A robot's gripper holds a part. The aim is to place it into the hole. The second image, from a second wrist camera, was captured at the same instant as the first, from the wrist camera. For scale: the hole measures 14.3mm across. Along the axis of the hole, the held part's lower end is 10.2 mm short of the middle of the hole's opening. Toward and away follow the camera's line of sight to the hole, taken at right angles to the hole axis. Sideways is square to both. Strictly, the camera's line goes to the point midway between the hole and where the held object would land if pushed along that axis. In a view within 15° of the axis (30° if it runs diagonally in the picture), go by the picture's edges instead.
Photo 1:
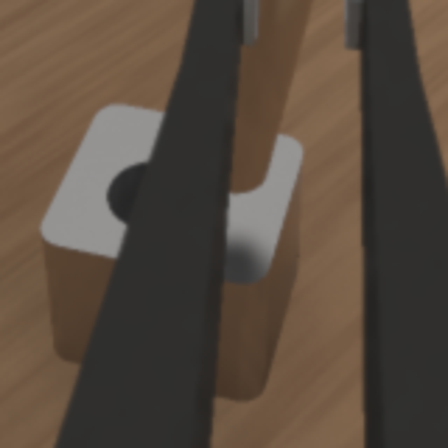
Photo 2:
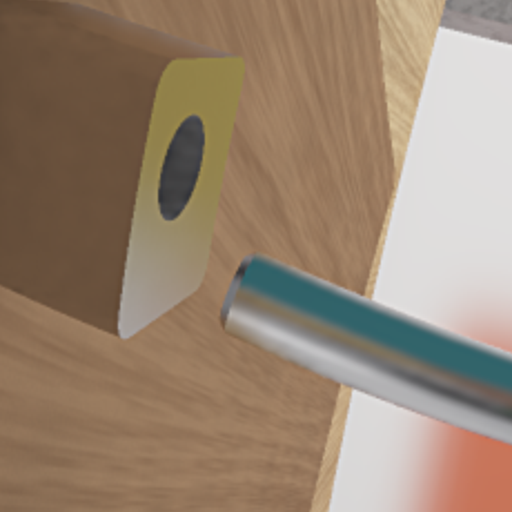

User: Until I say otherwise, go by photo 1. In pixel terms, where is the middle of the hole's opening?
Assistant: [152, 194]
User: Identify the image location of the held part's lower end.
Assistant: [227, 170]
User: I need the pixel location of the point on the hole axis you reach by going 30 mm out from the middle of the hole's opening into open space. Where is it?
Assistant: [146, 47]
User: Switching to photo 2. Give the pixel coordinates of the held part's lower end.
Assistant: [233, 288]
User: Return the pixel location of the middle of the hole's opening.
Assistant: [182, 168]
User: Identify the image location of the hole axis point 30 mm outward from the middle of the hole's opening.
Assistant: [406, 236]
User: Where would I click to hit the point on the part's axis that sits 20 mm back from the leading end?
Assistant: [381, 352]
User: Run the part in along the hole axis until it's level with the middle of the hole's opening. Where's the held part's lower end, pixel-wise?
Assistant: [161, 262]
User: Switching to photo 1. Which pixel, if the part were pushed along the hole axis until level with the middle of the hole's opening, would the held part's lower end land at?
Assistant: [227, 218]
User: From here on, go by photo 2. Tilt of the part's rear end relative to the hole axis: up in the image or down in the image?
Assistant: Down
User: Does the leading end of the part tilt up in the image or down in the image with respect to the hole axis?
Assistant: Up
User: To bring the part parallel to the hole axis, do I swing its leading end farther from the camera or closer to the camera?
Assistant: Farther
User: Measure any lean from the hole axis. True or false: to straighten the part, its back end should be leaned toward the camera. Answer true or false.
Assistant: true
